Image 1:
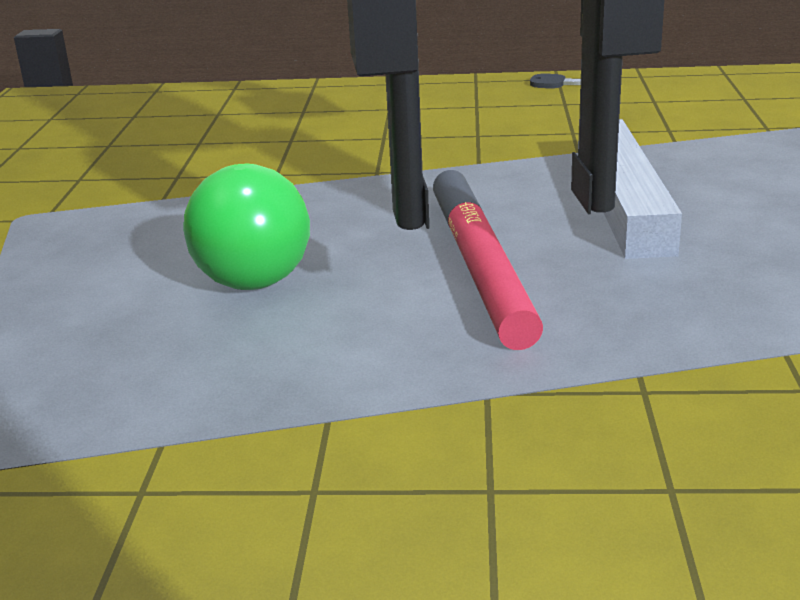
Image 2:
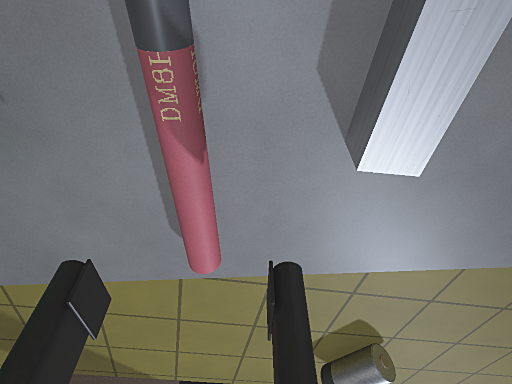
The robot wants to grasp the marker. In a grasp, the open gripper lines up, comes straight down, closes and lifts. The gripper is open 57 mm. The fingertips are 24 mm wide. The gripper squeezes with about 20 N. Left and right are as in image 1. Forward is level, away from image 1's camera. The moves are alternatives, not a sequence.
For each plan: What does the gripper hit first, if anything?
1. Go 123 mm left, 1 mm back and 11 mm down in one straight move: The ball
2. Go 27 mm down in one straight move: Nothing
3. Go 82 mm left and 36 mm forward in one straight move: The ball
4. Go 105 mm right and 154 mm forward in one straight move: Nothing
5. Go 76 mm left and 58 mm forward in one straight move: The ball
